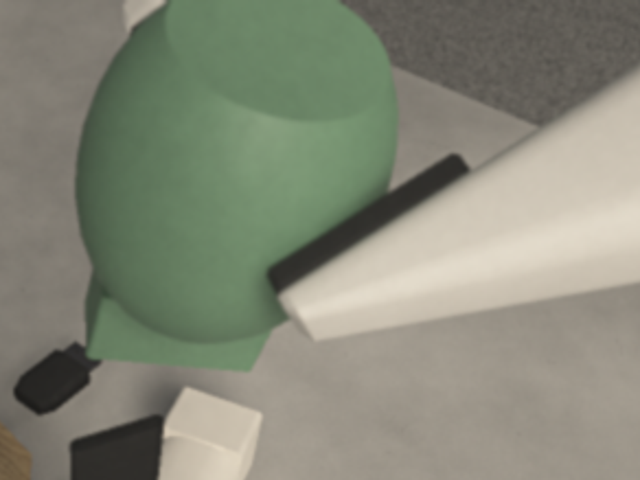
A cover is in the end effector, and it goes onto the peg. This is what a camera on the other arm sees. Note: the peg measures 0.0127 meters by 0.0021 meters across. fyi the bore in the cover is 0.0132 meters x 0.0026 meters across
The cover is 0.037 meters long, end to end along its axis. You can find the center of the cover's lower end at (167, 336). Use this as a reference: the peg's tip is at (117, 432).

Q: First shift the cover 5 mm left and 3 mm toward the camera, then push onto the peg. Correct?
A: No. Tilt the cover's back end 10.1 deg left and 6.7 deg away from the camera, pivoting on its leading end. Turn it 19.9 deg counterclockwise, as seen from its back end. Then make that move, and guide it straight on.
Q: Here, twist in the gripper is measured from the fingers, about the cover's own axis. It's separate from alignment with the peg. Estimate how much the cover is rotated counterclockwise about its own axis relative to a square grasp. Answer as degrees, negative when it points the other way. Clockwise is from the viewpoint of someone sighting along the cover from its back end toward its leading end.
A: -19.9
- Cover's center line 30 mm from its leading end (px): (250, 118)
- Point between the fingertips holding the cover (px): (205, 168)
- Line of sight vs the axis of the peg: 40.7 deg
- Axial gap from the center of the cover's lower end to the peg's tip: 14 mm
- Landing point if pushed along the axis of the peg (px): (159, 417)
